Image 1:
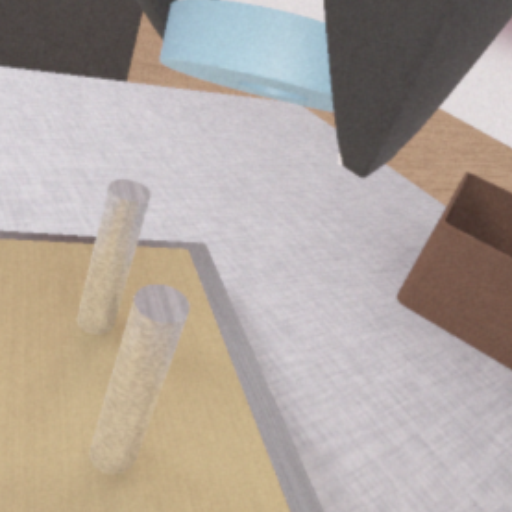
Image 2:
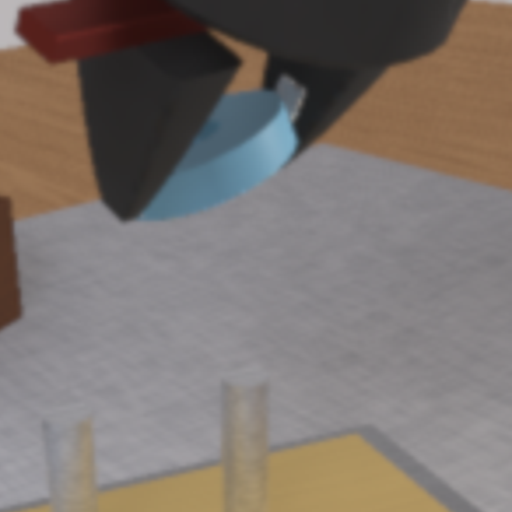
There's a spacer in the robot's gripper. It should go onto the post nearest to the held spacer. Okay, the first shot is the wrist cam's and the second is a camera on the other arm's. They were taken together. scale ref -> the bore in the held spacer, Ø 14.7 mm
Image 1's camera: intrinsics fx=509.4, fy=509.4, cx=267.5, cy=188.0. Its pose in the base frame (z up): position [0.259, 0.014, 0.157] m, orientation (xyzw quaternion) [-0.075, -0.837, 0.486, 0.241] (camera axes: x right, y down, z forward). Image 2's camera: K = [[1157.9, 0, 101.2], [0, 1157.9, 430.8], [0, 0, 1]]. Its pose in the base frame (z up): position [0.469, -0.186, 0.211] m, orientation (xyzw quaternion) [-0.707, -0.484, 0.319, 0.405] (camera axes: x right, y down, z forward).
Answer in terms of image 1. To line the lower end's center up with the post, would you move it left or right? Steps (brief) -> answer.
Lower end at (272, 91), post at (162, 302)
Gap along the axis ≈ 51.0 mm
Pushed straight on, it lands at (201, 288)
Its miss has a component of 32.6 px right
Scale that way ≈ 4.34 px/mm
Offset = 32.6 / 4.34 = 7.5 mm
Answer: left
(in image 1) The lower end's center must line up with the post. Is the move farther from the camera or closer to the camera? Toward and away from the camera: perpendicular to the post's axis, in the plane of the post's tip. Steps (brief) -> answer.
Image 1: lower end at (272, 91), post at (162, 302)
Image 2: lower end at (206, 173), post at (244, 375)
Let g be the gap along the axis, d the offset away from image 1's camera, and s the offset to the right in image 1
s ≈ 7.5 mm
In image 1 it looks 44.9 mm out along the axis: 0.77 g + 0.64 d - 0.03 s = 44.9
In image 2 it looks -9.2 mm across the axis (right is positive): -1.0 d + 0.01 s = -9.2
Solving: g = 50.9 mm, d = 9.3 mm
Answer: closer
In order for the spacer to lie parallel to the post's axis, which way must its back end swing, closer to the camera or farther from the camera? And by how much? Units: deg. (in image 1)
19° closer
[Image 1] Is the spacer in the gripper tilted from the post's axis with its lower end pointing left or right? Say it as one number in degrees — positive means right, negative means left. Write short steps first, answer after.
Lower end at (272, 91)
10 mm back along its center line: (284, 41)
If it were straight, that would be at (290, 42)
The difference has a component of 5.1 px left
At about 5.16 px/mm, that's 5.1 / 5.16 = 1.0 mm
Its back end leans asin(1.0 / 10) = 6° that way, so its lower end points right
Answer: 6
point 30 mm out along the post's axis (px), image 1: (199, 188)
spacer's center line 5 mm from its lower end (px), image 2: (199, 155)
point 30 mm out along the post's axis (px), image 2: (244, 265)
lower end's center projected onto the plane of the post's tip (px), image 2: (209, 363)
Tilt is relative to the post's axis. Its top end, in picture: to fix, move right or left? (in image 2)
right
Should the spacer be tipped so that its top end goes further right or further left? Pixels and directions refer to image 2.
right
